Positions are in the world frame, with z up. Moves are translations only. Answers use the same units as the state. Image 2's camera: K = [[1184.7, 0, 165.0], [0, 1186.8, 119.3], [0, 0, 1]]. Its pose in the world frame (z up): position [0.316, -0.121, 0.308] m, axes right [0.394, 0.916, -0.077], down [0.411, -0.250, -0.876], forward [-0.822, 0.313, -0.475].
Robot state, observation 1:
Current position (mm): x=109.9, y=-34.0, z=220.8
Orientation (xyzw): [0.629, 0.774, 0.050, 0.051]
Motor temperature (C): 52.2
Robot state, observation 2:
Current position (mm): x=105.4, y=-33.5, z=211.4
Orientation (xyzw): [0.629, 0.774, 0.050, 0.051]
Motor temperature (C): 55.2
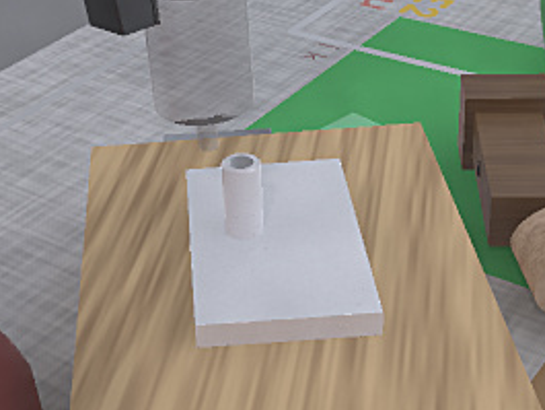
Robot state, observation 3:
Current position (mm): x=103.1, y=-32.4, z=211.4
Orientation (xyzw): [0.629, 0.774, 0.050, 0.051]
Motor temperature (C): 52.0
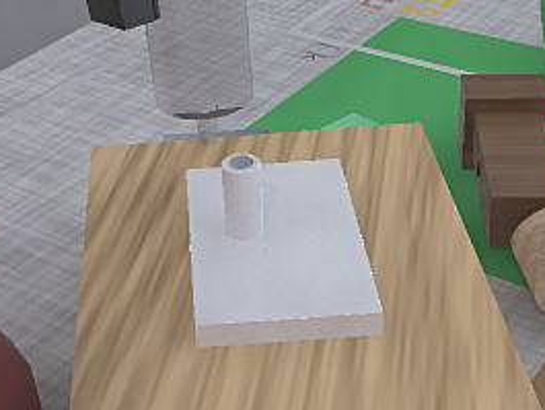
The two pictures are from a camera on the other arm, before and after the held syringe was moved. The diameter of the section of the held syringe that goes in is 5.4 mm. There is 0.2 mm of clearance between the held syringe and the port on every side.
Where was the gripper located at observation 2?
x=105.4, y=-33.5, z=211.4
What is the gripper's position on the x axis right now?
103.1 mm
